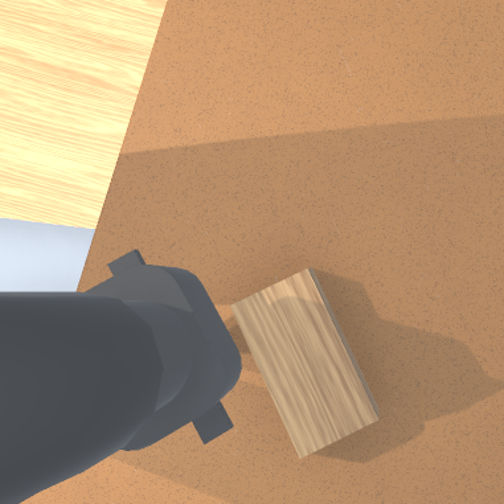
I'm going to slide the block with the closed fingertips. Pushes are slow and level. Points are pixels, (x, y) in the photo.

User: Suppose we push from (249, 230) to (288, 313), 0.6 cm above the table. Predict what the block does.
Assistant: It slides along with almost no turn.
